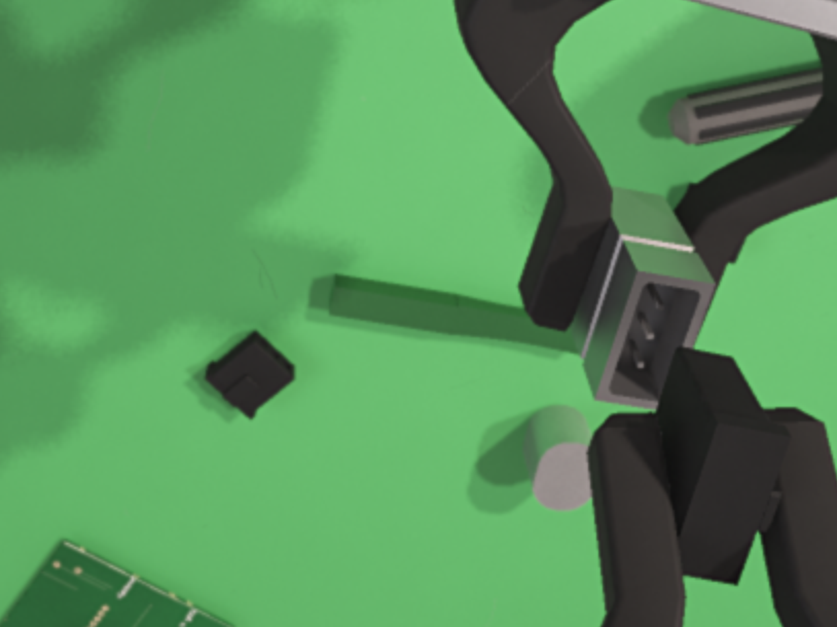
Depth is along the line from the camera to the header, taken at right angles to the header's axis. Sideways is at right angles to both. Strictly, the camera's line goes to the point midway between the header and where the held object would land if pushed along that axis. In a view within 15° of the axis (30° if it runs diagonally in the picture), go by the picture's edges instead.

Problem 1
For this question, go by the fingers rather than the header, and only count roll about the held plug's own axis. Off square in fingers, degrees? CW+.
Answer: +14°

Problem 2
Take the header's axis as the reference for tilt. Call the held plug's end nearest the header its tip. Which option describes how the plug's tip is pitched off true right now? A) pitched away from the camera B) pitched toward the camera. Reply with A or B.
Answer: A

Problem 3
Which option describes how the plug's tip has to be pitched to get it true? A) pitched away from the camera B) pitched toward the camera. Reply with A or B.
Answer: B

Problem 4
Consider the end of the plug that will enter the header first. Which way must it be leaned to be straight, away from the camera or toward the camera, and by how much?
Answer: Toward the camera, 5°
